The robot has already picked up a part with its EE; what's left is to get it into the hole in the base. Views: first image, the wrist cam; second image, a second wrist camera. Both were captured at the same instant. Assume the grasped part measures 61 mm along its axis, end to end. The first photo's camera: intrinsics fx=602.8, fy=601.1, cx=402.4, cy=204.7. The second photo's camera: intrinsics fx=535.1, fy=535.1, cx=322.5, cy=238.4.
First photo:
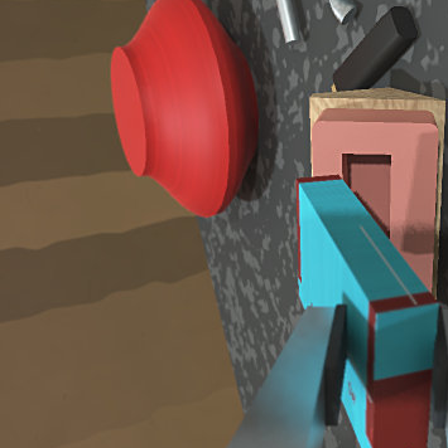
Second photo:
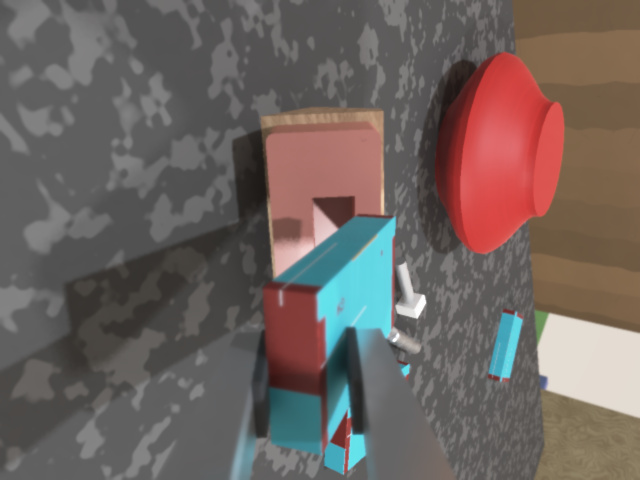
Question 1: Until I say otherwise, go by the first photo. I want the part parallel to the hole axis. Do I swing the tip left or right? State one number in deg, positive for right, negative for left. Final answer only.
+21
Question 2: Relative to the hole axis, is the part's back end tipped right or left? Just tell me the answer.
Right
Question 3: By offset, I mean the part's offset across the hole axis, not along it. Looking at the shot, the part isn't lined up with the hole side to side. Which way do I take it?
Right
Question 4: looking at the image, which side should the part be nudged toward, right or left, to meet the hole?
right
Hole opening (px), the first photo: (366, 215)
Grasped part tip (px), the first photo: (318, 236)
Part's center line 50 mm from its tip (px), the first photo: (382, 353)
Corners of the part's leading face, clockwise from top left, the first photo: (295, 177), (338, 174), (338, 288), (298, 294)
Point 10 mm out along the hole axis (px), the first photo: (364, 228)
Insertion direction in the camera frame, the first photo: [-0.01, -0.33, 0.94]
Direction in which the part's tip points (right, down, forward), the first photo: [-0.35, -0.38, 0.85]
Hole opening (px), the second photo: (335, 251)
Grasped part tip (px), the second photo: (376, 270)
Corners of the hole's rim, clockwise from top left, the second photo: (311, 197), (354, 195), (357, 300), (316, 302)
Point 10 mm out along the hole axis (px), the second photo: (336, 263)
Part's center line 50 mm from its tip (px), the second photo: (313, 348)
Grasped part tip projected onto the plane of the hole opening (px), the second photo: (371, 250)
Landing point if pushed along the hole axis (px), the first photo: (325, 213)
